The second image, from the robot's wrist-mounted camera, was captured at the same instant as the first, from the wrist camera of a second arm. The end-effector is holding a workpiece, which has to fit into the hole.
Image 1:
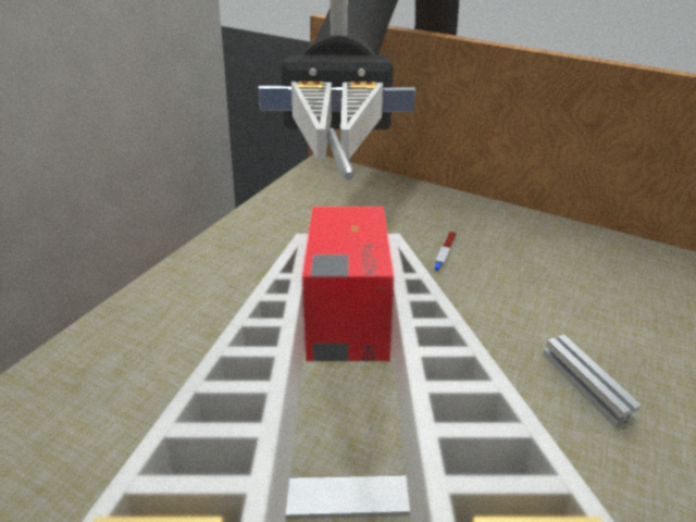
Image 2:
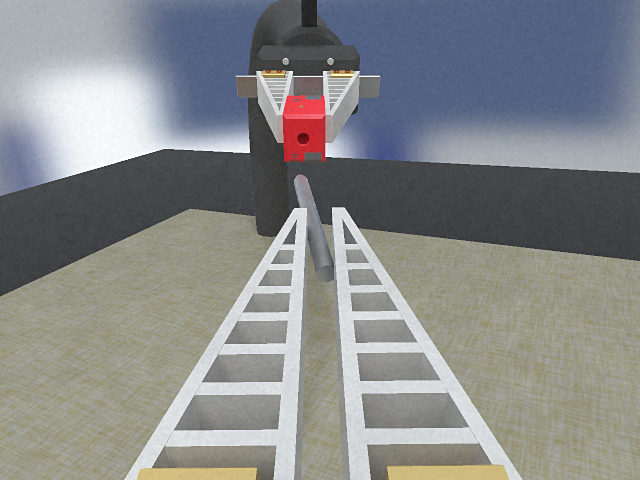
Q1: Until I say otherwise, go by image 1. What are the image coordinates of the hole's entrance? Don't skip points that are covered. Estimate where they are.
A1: [349, 240]

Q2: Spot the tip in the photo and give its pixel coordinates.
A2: [348, 176]

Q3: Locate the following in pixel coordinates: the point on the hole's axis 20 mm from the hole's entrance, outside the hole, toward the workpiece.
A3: [349, 216]

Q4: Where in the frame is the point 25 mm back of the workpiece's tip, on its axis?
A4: [341, 159]

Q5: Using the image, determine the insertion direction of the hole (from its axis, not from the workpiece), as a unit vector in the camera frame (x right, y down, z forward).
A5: [0.00, 0.47, -0.88]

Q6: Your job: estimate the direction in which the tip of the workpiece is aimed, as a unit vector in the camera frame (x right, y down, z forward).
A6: [0.14, 0.47, -0.87]

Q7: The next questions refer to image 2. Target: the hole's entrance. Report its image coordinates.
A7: [303, 139]

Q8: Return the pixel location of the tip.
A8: [299, 178]

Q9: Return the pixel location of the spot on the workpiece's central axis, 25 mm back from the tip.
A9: [306, 203]

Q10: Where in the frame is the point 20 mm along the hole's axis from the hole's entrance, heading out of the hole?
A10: [302, 151]

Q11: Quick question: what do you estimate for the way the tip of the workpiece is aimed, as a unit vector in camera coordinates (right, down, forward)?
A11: [-0.14, -0.48, 0.86]

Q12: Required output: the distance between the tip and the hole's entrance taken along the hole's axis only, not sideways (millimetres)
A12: 60.3

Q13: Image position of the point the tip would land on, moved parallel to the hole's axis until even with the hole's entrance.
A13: [303, 136]

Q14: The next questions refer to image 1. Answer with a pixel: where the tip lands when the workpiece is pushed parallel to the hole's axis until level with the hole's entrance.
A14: [349, 235]

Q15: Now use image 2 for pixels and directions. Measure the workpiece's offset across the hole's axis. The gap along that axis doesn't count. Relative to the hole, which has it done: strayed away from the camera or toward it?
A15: toward

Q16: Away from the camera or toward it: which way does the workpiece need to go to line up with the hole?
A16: away

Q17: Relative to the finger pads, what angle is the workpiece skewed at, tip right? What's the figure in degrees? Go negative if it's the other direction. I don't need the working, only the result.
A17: -8

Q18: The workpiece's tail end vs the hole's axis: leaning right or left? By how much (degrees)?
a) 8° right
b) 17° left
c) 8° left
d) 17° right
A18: a

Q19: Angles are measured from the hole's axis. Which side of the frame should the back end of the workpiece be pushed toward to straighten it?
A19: Left
